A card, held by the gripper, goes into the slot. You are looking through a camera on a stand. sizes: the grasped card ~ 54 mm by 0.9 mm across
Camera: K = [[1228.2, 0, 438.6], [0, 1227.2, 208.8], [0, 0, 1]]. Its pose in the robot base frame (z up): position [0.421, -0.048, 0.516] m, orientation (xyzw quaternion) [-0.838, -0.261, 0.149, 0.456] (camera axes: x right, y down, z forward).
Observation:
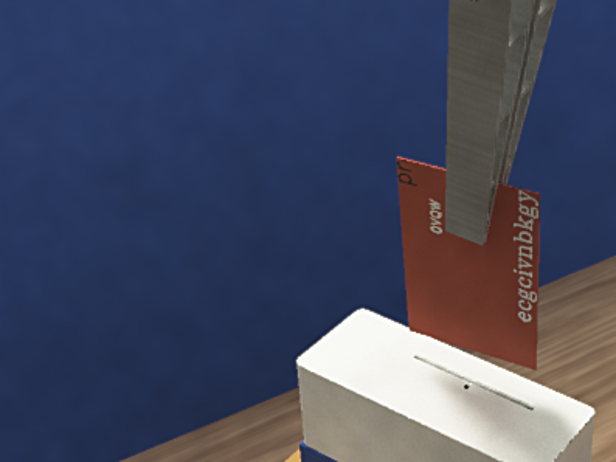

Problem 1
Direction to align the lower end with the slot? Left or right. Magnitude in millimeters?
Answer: 0.3 mm right

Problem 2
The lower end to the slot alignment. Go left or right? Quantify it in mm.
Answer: 0.3 mm right

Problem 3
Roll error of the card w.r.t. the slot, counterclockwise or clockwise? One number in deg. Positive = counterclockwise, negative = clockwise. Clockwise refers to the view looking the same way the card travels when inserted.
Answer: 9.5

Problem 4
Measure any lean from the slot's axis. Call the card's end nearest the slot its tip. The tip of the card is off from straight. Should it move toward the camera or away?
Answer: toward

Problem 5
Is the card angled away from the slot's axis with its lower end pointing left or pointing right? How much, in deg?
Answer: 1.3° right

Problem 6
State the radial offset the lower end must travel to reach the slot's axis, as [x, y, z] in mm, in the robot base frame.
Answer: [3.7, -5.0, 0.0]

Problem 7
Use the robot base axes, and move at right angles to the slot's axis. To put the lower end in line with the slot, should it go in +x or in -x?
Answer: +x

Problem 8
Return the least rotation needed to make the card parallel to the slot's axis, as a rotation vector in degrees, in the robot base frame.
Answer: [-6, -3, 0]

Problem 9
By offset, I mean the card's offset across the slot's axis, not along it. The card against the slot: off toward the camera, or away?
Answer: away

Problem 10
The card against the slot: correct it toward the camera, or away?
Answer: toward the camera
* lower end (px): (471, 349)
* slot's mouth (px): (472, 381)
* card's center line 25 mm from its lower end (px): (470, 303)
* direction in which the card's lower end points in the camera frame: [0.04, 0.77, 0.63]

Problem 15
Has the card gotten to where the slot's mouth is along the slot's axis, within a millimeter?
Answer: no
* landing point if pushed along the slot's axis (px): (471, 371)
